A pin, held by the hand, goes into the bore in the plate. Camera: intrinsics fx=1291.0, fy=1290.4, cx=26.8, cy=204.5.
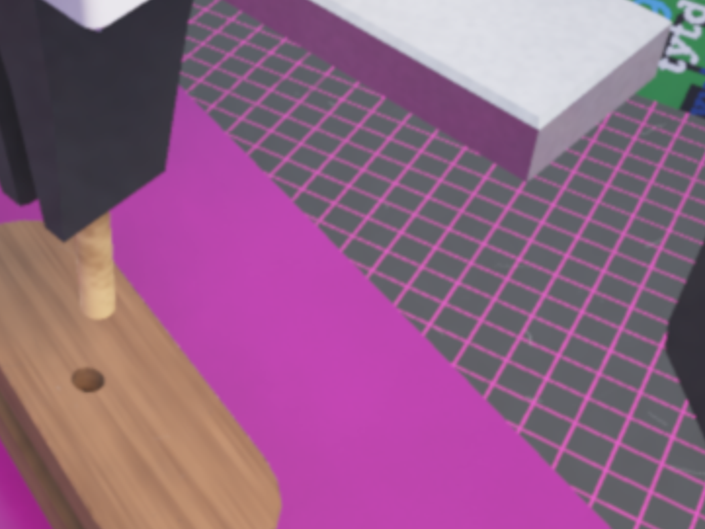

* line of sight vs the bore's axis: 44 deg
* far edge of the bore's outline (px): (89, 367)
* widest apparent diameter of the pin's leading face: 35 px
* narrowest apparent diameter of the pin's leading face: 27 px
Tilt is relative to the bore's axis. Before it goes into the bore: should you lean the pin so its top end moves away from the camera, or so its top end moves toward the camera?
away
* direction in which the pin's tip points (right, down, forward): [0.09, 0.70, 0.71]
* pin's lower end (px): (98, 305)
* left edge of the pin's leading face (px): (80, 304)
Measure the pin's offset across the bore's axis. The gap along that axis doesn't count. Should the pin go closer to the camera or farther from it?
Farther
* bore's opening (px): (88, 379)
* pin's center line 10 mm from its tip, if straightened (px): (105, 251)
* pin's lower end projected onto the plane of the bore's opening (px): (86, 393)
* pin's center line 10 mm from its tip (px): (94, 257)
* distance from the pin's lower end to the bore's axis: 3 mm
